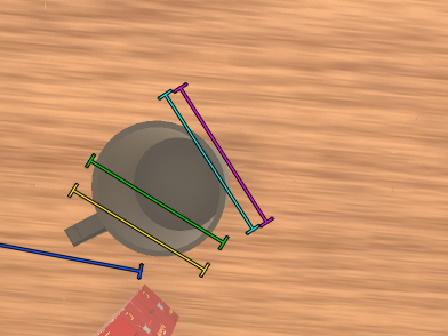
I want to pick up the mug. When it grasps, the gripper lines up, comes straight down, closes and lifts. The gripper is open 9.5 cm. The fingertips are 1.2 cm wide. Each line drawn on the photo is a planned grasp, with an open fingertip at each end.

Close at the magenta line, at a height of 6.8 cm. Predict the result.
It slips out as the fingers close.
